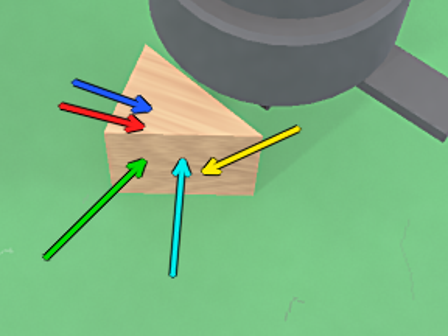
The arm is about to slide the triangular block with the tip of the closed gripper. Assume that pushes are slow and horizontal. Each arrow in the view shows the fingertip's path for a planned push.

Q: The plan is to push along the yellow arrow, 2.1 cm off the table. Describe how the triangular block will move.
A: It slides, and turns clockwise by about 55° (seen from above).
